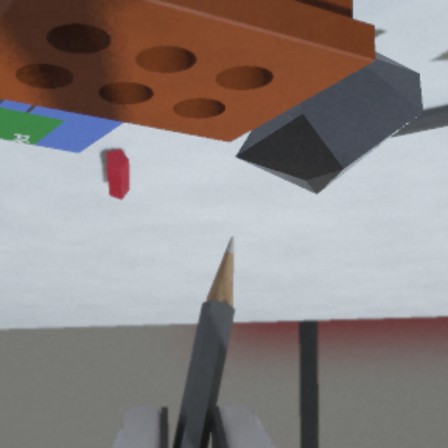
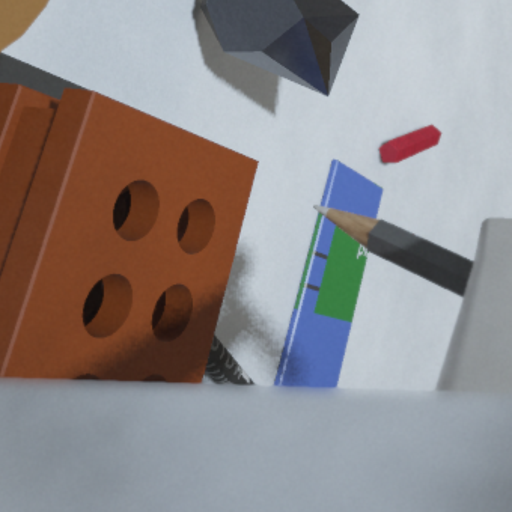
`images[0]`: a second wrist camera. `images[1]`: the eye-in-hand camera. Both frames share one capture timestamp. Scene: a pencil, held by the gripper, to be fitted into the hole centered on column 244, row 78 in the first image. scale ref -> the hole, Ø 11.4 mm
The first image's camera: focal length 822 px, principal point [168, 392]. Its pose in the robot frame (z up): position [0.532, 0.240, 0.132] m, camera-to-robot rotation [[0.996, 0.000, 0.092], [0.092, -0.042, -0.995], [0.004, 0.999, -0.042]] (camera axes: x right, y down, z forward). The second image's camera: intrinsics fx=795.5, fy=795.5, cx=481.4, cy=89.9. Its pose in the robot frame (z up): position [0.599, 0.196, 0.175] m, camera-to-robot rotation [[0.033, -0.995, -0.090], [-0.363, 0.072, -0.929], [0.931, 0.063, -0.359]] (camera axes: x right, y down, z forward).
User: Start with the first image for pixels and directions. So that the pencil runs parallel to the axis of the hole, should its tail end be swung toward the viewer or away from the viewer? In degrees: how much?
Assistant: 10 deg away
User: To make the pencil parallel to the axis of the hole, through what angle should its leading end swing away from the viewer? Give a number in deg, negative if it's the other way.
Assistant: -10
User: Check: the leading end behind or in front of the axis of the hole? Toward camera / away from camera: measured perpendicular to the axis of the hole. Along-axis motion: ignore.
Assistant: Behind
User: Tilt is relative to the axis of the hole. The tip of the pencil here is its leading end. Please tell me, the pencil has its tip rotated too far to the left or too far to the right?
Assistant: Too far to the right.
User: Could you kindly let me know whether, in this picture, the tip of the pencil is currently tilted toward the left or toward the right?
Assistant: The tip is tilted toward the right.
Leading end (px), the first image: [232, 237]
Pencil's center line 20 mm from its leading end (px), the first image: [214, 325]
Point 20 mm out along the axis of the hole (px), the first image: [245, 179]
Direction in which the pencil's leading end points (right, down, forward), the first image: [0.20, -0.96, 0.20]
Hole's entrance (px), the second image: [136, 210]
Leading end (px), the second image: [314, 206]
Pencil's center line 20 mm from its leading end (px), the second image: [396, 245]
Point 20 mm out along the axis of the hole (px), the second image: [224, 223]
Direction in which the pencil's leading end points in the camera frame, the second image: [-0.84, -0.29, 0.45]
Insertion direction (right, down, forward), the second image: [-0.93, -0.06, 0.36]
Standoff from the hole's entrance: 27.4 mm
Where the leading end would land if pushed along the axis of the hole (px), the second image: [200, 190]
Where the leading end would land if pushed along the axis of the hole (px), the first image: [231, 111]
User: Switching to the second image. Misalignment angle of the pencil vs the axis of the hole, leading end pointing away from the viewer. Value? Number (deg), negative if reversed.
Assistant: 4
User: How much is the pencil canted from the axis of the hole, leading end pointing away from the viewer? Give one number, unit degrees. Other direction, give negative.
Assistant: 4
